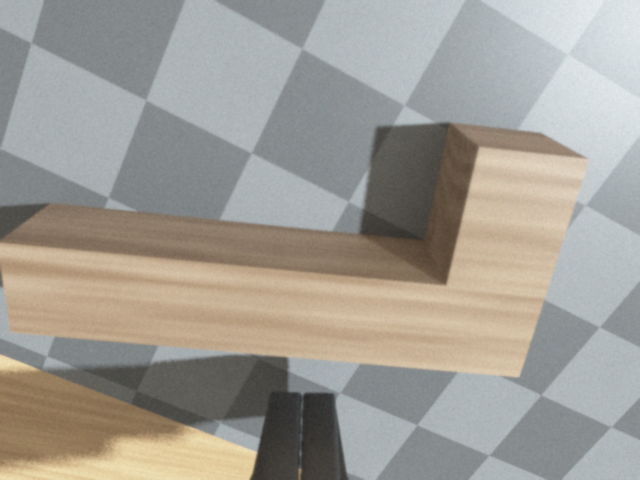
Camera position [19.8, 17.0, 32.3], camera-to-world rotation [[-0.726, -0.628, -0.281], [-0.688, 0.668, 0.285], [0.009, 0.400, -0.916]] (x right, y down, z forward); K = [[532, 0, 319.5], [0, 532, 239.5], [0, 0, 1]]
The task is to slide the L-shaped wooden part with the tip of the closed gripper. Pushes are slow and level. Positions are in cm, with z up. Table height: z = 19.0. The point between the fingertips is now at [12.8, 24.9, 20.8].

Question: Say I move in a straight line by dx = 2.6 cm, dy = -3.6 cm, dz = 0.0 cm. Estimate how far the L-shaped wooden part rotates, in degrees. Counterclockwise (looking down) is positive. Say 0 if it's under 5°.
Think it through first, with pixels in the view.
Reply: The push goes from [301, 423] to [322, 281].
In the view, it goes mostly up.
The center of mass is at [321, 271]. Projected to the push's height, it's at [321, 280].
The push's line passes through the center of mass.
Pushing up, through the center of mass, slides it with almost no turn.
Answer: 0
